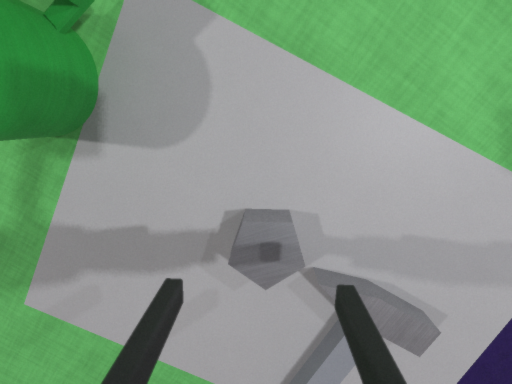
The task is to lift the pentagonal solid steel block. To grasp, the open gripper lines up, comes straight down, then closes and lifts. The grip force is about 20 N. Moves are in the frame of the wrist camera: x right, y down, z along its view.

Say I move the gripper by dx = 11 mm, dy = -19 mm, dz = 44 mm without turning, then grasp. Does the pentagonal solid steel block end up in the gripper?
No.

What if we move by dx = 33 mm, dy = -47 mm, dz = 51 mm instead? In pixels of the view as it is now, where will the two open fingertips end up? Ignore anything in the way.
(253, 191) and (364, 194)

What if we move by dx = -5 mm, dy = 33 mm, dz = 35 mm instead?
(189, 326) and (309, 331)

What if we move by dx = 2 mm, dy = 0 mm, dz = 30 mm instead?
(200, 272) and (325, 277)

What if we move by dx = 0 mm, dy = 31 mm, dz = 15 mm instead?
(190, 339) and (327, 344)

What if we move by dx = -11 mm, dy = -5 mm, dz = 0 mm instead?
(160, 278) and (310, 284)

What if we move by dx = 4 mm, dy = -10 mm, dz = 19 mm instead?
(200, 260) and (333, 264)
